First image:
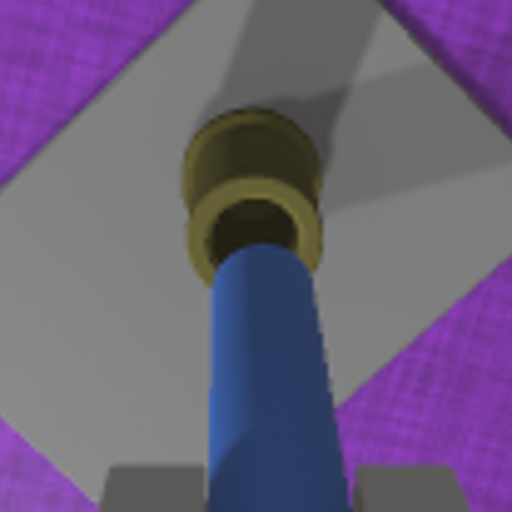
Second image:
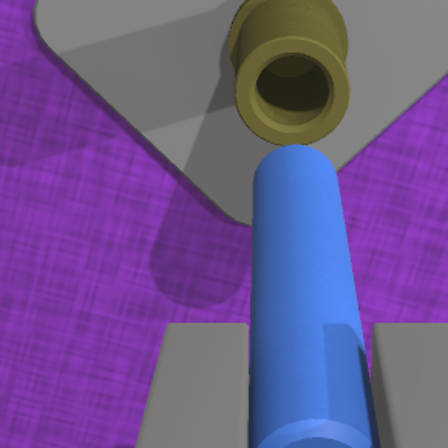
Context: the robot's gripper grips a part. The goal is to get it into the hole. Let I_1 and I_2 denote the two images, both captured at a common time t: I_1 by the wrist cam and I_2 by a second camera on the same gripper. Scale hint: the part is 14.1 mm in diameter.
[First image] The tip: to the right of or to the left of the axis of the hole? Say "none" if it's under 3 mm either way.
none
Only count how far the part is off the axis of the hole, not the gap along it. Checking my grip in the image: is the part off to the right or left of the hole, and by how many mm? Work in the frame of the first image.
Right, 0.6 mm
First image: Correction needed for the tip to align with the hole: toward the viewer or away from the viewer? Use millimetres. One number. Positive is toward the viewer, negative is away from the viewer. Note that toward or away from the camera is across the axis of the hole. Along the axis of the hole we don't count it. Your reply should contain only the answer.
-4.6
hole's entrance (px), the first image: (255, 241)
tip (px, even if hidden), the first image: (262, 288)
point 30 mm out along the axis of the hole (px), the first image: (260, 314)
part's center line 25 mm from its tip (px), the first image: (268, 367)
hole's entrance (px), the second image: (292, 93)
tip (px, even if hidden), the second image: (295, 181)
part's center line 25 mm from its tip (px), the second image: (300, 251)
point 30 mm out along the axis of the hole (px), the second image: (296, 151)
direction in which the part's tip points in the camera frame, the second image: [0.00, -0.25, 0.97]
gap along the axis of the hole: 31.7 mm
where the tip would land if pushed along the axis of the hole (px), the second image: (290, 115)
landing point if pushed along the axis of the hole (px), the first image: (257, 214)
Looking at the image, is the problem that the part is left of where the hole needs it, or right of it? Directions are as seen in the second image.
It's left of it.
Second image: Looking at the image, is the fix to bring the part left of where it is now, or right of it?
The fix is to bring it right.
